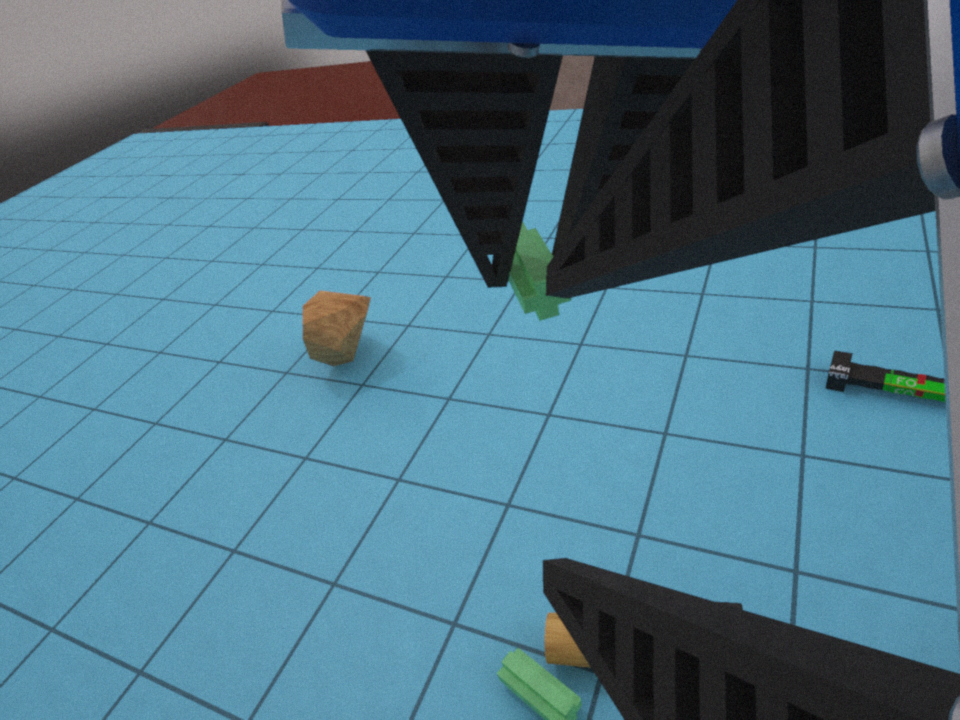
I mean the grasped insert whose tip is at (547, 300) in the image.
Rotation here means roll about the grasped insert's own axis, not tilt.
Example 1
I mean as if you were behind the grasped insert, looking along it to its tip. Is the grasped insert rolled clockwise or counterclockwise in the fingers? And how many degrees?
clockwise, 15°
